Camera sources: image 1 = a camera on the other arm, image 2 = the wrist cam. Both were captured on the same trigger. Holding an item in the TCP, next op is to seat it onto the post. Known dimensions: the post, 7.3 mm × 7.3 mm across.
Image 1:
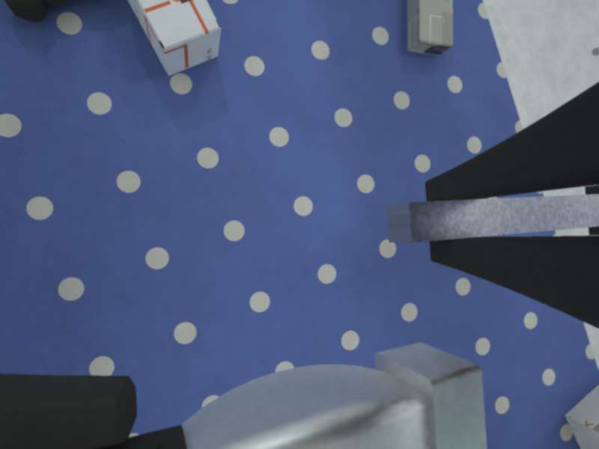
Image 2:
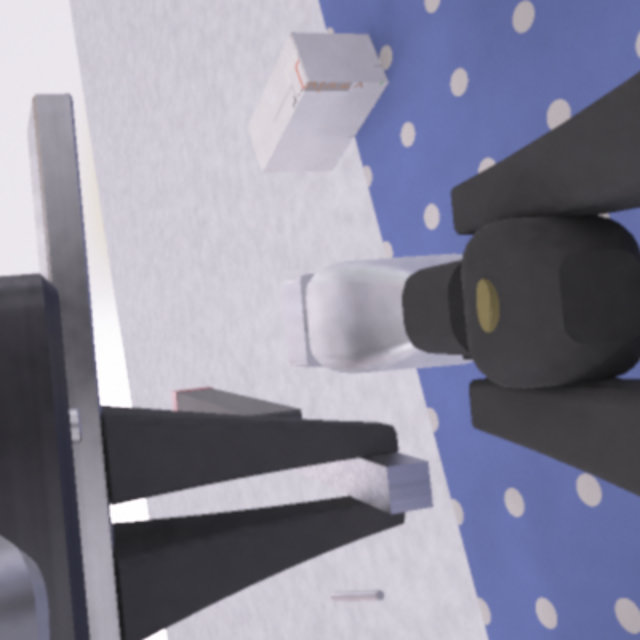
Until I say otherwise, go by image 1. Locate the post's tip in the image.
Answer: (398, 223)
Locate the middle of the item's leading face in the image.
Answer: (450, 393)
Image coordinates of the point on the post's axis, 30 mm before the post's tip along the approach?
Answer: (240, 233)
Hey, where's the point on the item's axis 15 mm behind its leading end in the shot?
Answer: (370, 419)
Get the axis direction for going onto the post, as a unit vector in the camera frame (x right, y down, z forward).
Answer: [0.94, -0.05, 0.35]
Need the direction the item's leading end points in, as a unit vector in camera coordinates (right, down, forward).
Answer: [0.92, -0.06, 0.39]
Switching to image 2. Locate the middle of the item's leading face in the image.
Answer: (326, 319)
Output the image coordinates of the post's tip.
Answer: (410, 487)
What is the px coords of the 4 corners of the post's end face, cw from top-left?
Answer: (386, 467), (428, 460), (433, 507), (391, 514)
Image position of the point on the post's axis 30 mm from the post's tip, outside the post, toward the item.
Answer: (531, 531)
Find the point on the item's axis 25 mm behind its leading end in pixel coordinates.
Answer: (394, 313)
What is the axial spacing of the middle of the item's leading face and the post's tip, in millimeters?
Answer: 0.5 mm
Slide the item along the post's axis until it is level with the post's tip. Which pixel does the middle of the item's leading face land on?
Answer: (324, 319)
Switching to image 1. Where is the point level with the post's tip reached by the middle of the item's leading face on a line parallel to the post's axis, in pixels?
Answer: (453, 393)
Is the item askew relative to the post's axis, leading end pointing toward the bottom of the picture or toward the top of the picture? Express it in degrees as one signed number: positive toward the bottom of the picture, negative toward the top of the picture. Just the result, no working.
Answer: -1
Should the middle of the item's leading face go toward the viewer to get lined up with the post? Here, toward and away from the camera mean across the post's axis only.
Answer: No
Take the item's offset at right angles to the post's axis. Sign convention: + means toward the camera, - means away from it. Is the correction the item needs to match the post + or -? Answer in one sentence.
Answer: The correction is -.
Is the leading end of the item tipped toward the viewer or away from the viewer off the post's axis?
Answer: Away
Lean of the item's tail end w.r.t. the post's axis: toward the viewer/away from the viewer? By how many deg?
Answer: Toward, 3°
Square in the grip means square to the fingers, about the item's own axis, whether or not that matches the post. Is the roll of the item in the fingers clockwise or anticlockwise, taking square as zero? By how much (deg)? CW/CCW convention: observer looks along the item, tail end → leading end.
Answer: 0°
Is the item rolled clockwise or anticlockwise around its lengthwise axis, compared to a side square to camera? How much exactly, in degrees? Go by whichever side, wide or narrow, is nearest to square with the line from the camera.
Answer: Clockwise, 32°
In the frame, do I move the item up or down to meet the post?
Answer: up
